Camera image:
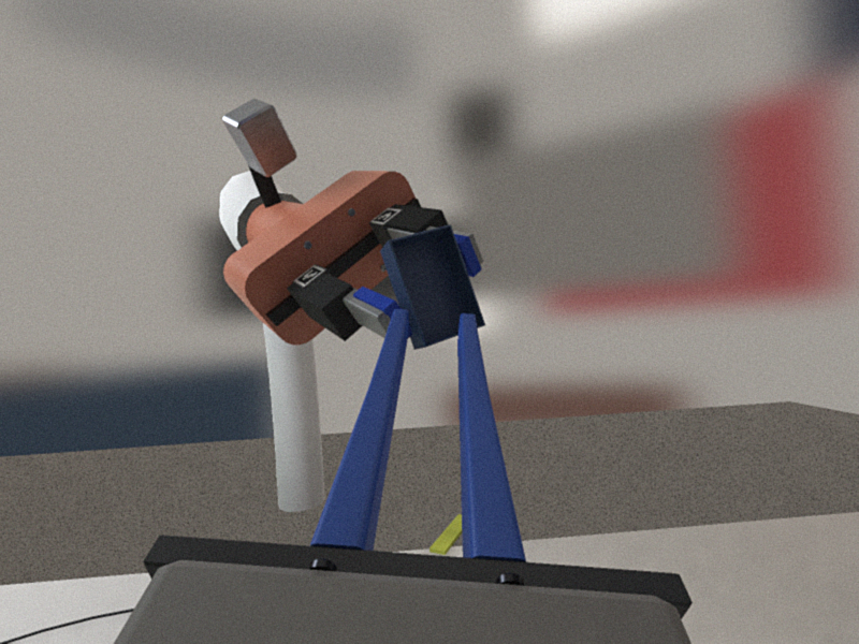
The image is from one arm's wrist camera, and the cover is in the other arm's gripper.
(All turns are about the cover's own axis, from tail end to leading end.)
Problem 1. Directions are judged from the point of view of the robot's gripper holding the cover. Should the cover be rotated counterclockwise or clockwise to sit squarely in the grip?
clockwise

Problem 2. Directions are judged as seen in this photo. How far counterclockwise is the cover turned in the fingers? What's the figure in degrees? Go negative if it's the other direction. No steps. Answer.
-23

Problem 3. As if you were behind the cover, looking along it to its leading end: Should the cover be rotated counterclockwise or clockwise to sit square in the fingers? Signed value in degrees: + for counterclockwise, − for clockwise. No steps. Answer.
-23

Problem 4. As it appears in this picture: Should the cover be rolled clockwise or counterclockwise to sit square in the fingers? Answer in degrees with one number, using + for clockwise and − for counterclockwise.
-23
